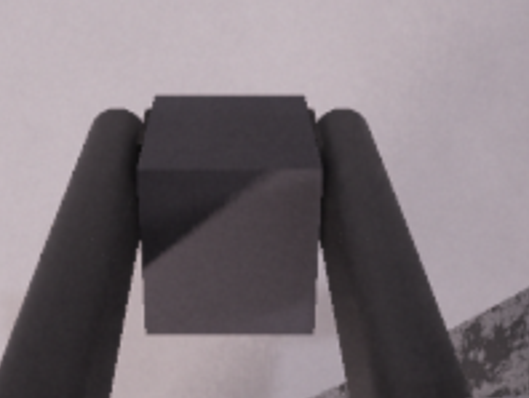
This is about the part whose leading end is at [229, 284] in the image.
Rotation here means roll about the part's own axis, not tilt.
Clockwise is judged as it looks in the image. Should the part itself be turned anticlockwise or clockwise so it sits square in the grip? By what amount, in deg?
0.0°
